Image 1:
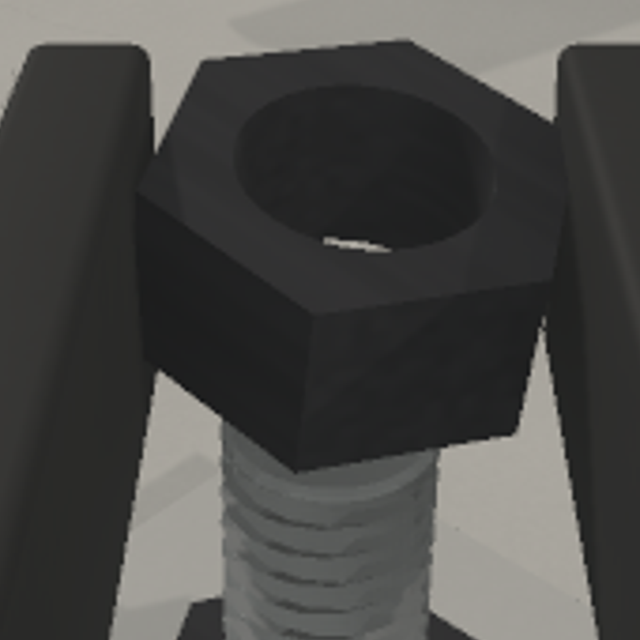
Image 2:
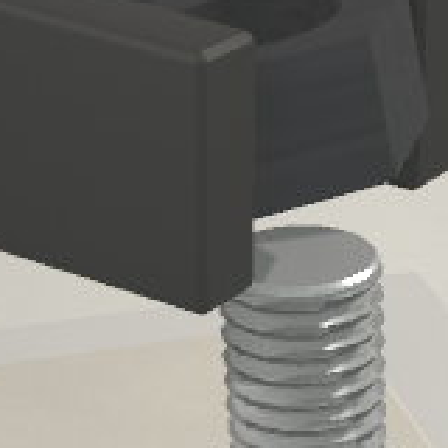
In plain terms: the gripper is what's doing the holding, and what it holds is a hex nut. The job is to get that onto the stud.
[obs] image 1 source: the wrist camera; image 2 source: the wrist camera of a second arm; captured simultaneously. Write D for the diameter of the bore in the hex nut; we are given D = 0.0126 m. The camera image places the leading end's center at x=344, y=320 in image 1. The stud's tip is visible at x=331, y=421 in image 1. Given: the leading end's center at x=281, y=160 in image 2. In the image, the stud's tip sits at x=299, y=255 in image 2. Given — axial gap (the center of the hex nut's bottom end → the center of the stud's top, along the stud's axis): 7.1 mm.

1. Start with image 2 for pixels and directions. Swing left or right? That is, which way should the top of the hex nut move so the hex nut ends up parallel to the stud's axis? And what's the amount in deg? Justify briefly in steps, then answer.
Leading end at x=281, y=160
10 mm back along its center line: x=250, y=21
If it were straight, that would be at x=274, y=19
The difference has a component of 23.6 px left
At about 14.93 px/mm, that's 23.6 / 14.93 = 1.6 mm
Its top leans asin(1.6 / 10) = 9° that way, so its leading end points right
Answer: Right, 9°
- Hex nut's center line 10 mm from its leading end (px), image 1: x=365, y=166
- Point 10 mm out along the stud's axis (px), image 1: x=336, y=263
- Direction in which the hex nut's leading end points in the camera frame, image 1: [-0.10, 0.79, 0.60]
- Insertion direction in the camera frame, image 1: [-0.03, 0.87, 0.49]
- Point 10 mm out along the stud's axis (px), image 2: x=293, y=120
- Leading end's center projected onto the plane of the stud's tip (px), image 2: x=286, y=255
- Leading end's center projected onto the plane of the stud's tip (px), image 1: x=340, y=431
